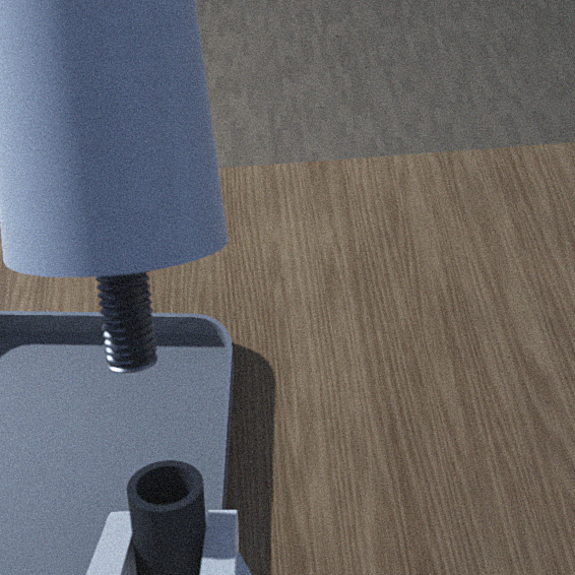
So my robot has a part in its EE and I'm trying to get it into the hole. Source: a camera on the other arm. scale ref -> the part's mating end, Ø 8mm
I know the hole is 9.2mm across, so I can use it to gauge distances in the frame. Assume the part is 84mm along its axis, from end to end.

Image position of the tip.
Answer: (132, 363)
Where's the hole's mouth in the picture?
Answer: (165, 484)
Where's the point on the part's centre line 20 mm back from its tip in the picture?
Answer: (118, 237)
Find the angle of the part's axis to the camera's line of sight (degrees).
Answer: 68
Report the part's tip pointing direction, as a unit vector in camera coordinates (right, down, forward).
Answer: [0.05, 0.96, 0.28]
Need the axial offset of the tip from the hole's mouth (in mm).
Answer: 19.5
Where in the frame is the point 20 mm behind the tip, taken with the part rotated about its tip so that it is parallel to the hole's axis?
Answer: (119, 244)
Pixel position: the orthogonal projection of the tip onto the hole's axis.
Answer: (155, 381)
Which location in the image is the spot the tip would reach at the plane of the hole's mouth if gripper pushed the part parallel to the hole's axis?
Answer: (143, 464)
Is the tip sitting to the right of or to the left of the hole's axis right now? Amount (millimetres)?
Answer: 3.2 mm left
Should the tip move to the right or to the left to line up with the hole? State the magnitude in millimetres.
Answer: 3.2 mm right
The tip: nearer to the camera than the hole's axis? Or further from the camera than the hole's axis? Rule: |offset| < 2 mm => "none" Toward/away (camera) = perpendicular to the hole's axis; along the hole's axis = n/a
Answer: further
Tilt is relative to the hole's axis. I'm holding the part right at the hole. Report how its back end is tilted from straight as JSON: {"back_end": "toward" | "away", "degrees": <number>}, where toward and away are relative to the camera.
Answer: {"back_end": "away", "degrees": 9}
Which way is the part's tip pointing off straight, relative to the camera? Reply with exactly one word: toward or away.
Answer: toward
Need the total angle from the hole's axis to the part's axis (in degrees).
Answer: 9
